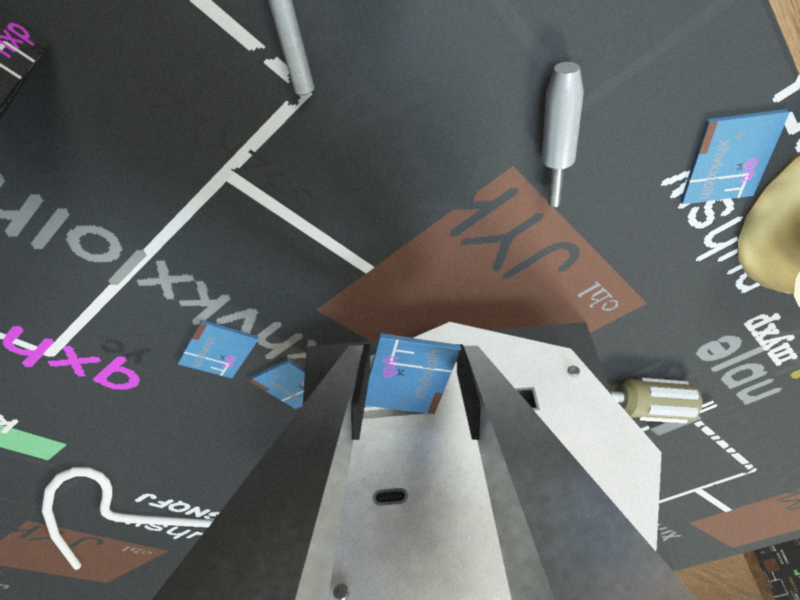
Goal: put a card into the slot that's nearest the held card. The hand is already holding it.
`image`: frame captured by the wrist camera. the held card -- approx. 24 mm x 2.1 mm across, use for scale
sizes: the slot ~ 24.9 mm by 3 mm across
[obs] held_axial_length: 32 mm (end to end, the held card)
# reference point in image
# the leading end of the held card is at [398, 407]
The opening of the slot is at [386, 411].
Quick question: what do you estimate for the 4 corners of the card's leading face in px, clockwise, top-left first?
[362, 400], [434, 409], [434, 414], [361, 405]

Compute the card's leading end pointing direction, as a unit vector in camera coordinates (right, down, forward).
[-0.21, 0.73, 0.65]

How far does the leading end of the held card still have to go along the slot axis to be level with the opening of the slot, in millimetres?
5.6 mm

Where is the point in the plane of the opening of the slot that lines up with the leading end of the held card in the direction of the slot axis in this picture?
[399, 416]

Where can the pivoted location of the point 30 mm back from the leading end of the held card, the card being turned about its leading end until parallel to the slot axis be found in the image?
[390, 353]

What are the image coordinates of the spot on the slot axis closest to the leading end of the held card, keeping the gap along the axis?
[384, 402]

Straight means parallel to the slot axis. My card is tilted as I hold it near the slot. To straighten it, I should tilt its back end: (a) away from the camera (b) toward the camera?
b

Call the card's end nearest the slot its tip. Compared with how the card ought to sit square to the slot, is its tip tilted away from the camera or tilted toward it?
Toward it

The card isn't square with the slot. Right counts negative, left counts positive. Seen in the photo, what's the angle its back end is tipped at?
-17°

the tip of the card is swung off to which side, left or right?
left

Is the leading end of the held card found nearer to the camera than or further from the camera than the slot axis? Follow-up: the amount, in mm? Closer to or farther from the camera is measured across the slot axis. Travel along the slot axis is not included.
Nearer, 2.7 mm

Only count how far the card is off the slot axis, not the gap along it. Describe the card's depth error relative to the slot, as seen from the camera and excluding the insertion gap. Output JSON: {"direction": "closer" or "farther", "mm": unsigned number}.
{"direction": "closer", "mm": 2.7}

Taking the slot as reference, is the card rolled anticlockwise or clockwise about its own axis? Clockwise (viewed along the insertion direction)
Clockwise

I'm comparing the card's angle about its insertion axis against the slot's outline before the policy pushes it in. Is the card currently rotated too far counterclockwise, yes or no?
No.

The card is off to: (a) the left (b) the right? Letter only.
b

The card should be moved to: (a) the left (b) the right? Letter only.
a
